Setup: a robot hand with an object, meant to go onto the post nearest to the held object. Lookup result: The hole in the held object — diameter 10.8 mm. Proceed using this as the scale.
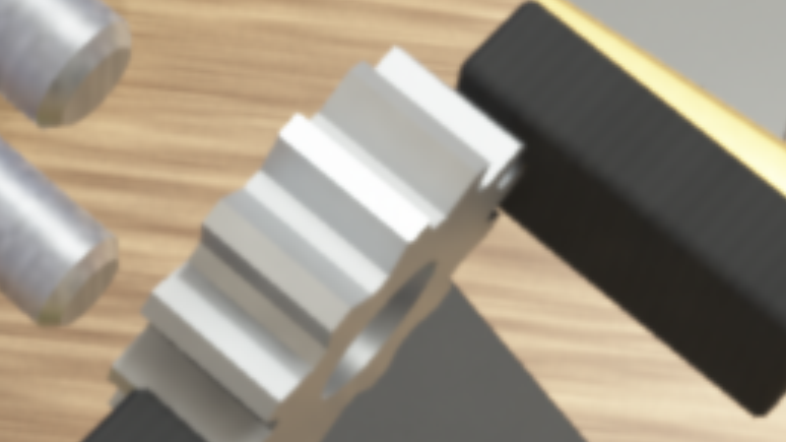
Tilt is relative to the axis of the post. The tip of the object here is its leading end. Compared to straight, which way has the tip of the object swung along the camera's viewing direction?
Toward the camera
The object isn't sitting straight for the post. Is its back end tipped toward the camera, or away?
Away
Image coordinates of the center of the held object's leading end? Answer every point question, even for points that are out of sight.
[258, 228]
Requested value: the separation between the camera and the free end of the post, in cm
17.8 cm
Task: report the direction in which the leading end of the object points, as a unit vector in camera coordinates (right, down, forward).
[-0.74, -0.60, 0.31]
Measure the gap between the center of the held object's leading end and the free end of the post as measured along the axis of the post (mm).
13.5 mm
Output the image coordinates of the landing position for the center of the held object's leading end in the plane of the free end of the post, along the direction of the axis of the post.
[97, 92]
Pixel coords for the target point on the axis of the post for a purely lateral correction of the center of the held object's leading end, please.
[259, 223]
